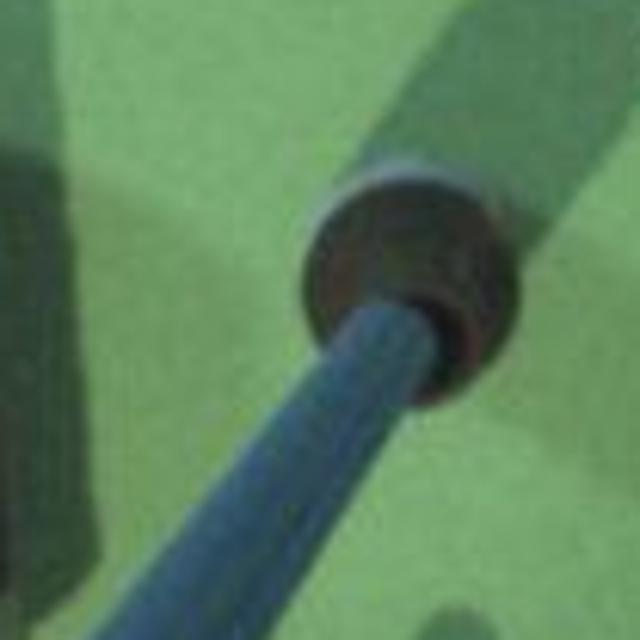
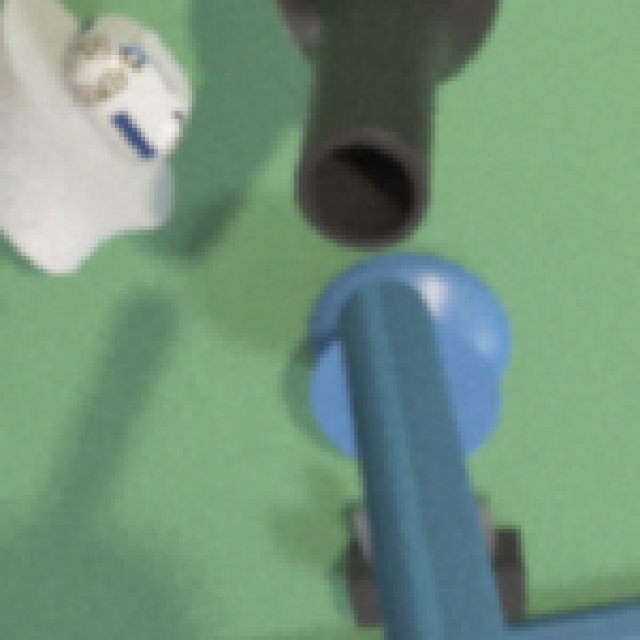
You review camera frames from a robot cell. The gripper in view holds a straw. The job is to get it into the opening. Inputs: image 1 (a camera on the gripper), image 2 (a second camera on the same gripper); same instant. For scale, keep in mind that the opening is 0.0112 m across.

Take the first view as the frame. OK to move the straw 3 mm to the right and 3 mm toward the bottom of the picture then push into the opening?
No. Swing the straw's back end 10° to the right and 4° toward the top of the picture, pivoting on its tip. Then make that move, and push it straight in.
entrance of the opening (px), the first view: (417, 346)
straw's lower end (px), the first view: (388, 348)
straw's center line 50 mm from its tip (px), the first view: (282, 498)
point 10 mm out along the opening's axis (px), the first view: (419, 362)
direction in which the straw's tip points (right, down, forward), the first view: [0.17, -0.15, 0.98]
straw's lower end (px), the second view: (385, 323)
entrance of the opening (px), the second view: (362, 194)
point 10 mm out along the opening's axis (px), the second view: (355, 252)
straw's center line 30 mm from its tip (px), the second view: (423, 523)
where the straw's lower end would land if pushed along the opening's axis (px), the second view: (394, 217)
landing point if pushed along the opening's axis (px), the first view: (387, 321)
